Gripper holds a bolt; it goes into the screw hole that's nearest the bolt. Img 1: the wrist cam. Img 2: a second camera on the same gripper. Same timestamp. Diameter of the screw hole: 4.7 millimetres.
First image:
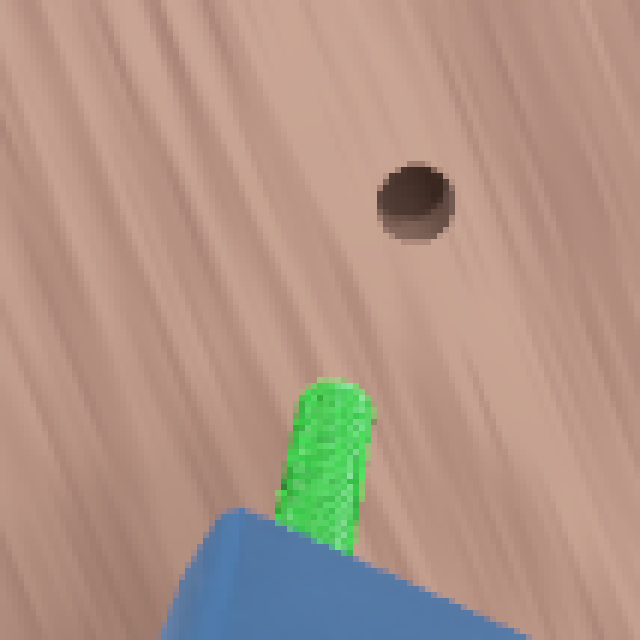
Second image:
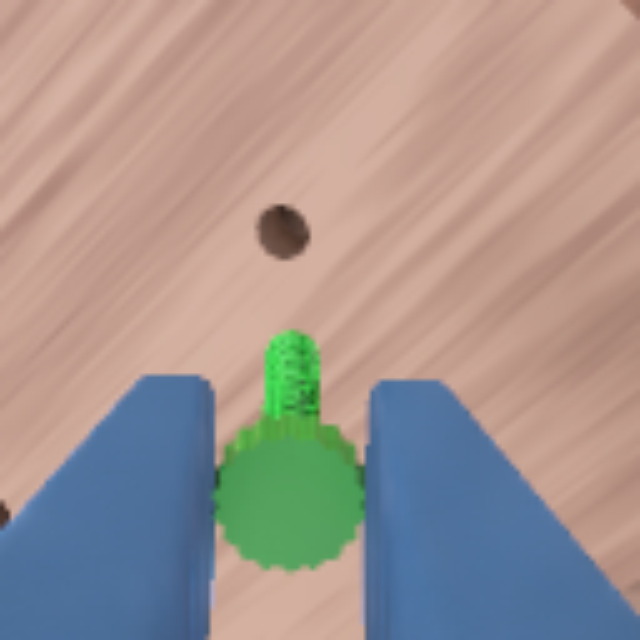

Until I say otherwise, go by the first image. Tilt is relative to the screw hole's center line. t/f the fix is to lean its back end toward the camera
true
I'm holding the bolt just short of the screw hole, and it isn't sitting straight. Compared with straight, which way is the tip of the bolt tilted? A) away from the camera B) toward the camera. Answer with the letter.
B
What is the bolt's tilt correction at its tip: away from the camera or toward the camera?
The tip needs 15° away from the camera.
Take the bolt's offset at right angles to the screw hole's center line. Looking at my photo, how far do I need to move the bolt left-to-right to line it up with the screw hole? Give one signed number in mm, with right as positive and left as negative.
+7 mm
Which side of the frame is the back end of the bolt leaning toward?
Left
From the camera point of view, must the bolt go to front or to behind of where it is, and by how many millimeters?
To front, 4 mm
